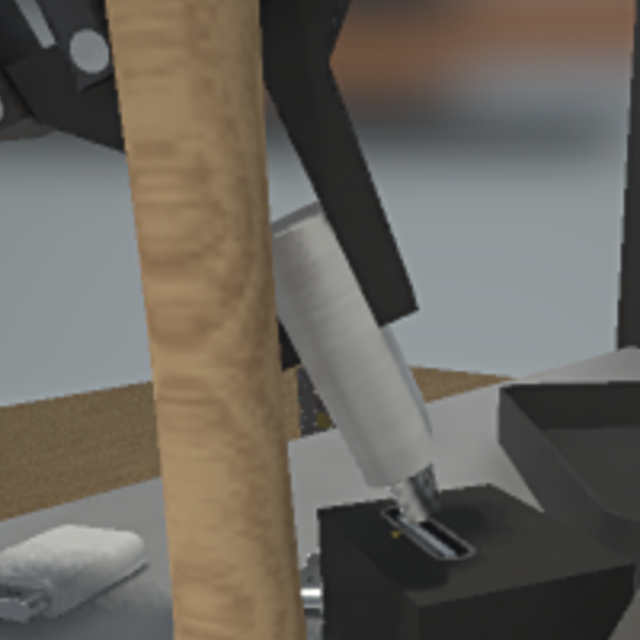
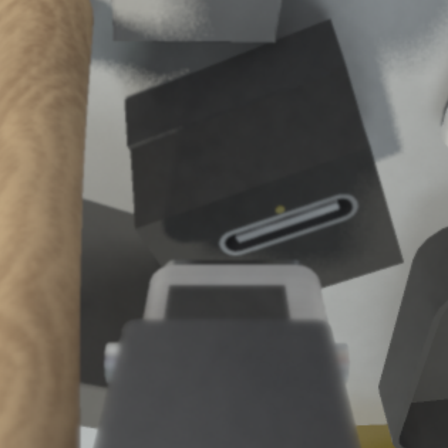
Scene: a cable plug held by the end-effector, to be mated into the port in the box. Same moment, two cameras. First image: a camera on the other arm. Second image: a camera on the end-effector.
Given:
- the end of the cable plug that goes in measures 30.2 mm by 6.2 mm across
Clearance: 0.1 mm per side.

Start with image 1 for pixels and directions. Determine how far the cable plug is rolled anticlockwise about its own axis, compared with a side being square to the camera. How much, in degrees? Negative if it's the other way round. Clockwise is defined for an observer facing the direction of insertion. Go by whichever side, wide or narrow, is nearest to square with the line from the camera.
-7

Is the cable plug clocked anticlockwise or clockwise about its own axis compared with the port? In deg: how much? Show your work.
Across its tip, its midline runs from (402, 490) to (435, 476)
Matched to the port, that would run from (404, 492) to (433, 474)
So it's rolled about 22° clockwise
Answer: Clockwise, 22°

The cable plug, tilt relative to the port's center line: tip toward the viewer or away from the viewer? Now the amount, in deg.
Away, 8°

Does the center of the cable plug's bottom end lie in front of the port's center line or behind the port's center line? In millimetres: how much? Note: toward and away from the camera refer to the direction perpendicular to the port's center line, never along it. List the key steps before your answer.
Image 1: tip at (419, 483), port at (424, 530)
Image 2: tip at (234, 272), port at (287, 225)
Let g be the gap along the axis, d the offset away from image 1's camera, and s the offset to the right in image 1
s ≈ -0.9 mm
In image 1 it looks 8.2 mm out along the axis: 0.94 g + 0.34 d = 8.2
In image 2 it looks -13.2 mm across the axis (right is positive): 0.97 d - 0.26 s = -13.2
Solving: g = 13.7 mm, d = -13.8 mm
Answer: In front, 13.8 mm

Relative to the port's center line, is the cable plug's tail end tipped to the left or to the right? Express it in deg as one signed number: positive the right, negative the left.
-23

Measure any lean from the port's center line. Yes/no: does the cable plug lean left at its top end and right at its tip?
yes

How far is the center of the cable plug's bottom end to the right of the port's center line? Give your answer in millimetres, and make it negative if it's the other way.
-0.9

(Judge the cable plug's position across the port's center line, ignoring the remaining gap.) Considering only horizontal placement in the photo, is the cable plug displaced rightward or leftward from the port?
It's displaced leftward.
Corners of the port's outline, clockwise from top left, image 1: (381, 510), (409, 506), (475, 553), (442, 559)
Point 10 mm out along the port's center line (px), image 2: (295, 258)
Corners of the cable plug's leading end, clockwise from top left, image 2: (164, 259), (305, 259), (303, 285), (165, 285)
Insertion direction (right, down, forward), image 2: [-0.11, -0.81, 0.58]
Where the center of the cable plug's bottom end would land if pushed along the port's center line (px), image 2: (227, 225)
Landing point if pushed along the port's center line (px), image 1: (420, 557)
